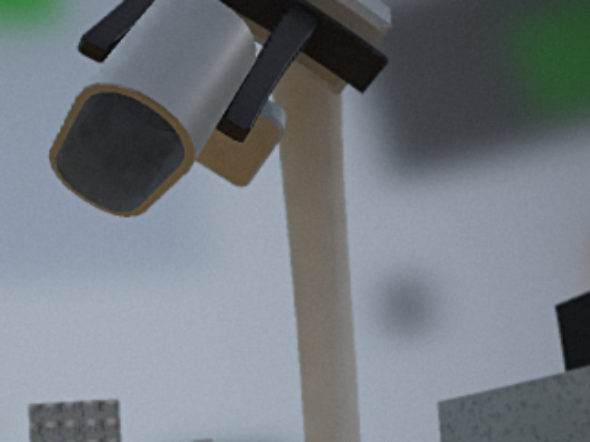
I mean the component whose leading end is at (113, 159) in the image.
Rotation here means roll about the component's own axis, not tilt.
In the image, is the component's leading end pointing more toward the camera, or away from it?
toward
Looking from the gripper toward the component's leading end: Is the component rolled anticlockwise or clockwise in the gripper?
anticlockwise
